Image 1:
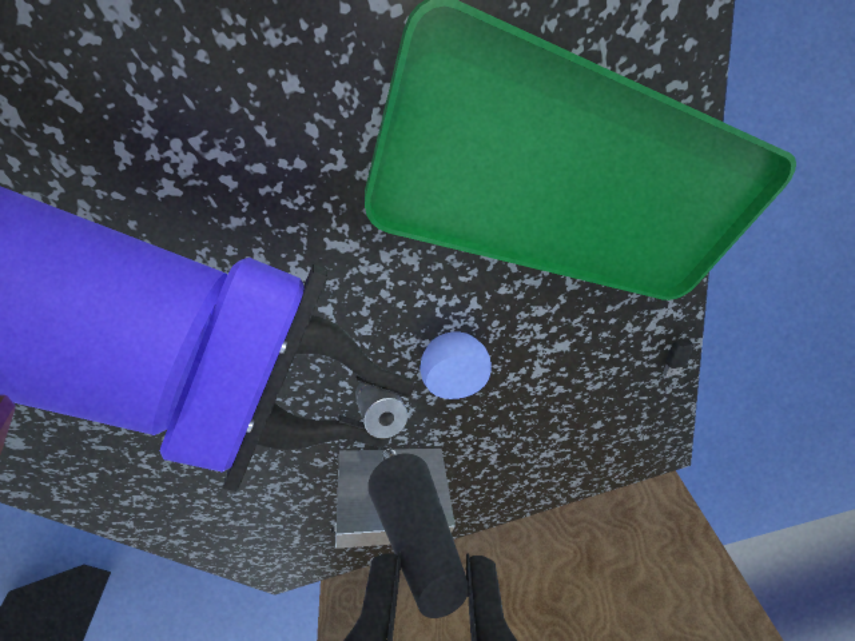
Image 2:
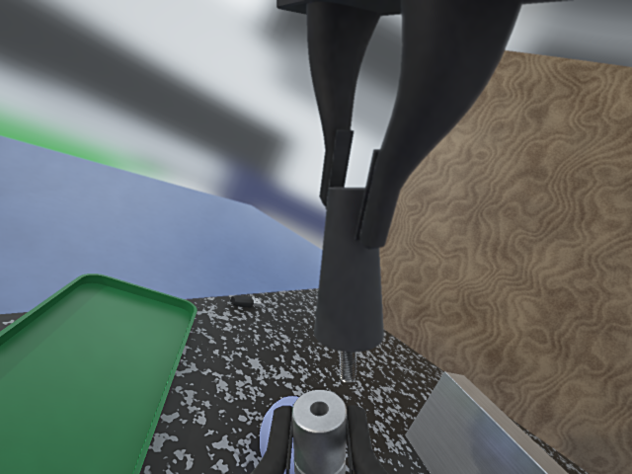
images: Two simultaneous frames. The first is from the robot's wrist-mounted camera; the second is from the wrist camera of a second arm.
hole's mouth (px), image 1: (386, 419)
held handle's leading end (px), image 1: (388, 454)
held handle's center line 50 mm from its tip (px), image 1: (424, 546)
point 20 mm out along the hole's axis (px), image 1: (397, 443)
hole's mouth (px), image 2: (319, 408)
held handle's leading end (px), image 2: (347, 377)
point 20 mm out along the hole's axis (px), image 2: (318, 359)
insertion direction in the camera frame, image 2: [0.01, 0.97, 0.24]
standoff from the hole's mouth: 10.3 mm
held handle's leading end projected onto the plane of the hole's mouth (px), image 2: (347, 401)
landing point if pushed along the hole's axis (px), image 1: (383, 441)

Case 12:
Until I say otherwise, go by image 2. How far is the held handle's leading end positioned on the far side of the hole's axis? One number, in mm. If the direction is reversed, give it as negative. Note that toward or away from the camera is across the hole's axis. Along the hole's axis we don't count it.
+3.7

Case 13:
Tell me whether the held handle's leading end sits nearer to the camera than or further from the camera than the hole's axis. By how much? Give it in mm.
further, 3.7 mm

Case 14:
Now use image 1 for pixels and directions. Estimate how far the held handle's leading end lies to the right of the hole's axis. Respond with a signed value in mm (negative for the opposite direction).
-4.8

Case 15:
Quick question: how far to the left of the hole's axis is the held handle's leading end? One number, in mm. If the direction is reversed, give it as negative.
+4.8

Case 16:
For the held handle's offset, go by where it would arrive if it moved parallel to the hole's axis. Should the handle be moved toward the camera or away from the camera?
toward the camera

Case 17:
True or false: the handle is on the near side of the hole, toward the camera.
False
